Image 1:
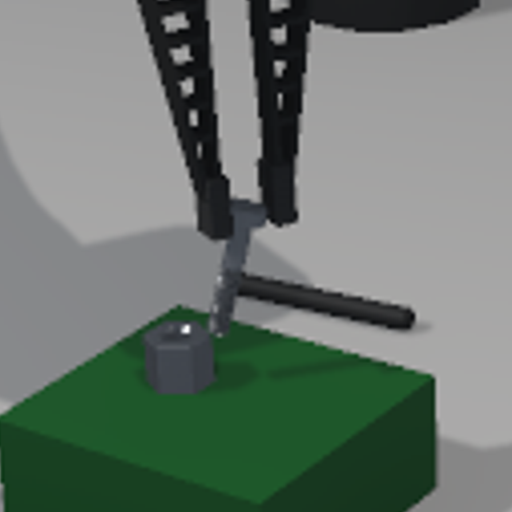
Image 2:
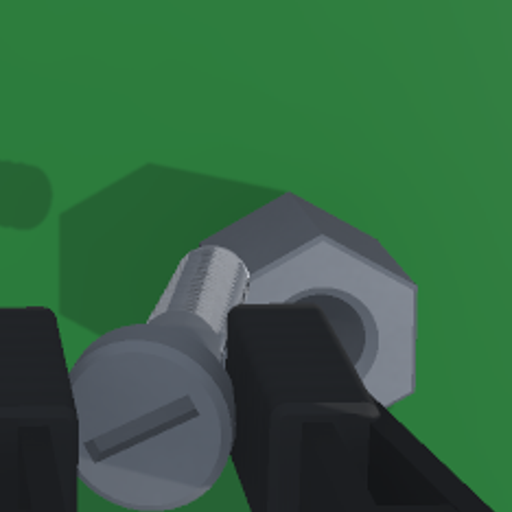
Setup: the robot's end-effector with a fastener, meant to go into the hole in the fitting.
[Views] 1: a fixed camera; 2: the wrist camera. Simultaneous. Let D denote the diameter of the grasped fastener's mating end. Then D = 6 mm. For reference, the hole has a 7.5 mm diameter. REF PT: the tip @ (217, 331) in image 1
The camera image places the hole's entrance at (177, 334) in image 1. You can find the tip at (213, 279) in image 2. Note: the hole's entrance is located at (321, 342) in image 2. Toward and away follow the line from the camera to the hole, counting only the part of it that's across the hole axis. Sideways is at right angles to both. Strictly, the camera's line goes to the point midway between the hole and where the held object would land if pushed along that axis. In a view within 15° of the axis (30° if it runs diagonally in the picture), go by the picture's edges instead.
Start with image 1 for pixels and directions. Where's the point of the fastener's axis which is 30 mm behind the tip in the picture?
(242, 222)
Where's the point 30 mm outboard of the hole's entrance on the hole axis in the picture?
(169, 227)
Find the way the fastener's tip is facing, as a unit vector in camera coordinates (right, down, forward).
[-0.22, 0.91, 0.34]
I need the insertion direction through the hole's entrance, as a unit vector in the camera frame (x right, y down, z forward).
[0.05, 0.89, 0.45]
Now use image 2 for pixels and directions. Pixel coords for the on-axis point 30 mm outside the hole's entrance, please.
(420, 493)
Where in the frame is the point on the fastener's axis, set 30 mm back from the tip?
(152, 405)
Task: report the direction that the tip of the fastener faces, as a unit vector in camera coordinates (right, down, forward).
[0.30, -0.13, 0.94]
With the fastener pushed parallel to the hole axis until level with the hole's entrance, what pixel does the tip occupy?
(212, 276)
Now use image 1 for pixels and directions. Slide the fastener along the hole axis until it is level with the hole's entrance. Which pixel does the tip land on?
(217, 334)
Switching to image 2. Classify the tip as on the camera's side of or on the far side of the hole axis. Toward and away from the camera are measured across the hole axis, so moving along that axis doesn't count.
Camera's side
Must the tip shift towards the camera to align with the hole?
No
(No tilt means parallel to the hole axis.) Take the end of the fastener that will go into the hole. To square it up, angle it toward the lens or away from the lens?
Toward the lens
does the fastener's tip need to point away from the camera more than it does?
no
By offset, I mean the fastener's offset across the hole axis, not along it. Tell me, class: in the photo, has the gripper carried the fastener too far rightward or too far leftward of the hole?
It has carried it too far leftward.
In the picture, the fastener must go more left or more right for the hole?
More right
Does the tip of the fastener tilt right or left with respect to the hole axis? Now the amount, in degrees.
Right, 14°
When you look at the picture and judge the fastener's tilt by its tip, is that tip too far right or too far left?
The tip is too far right.
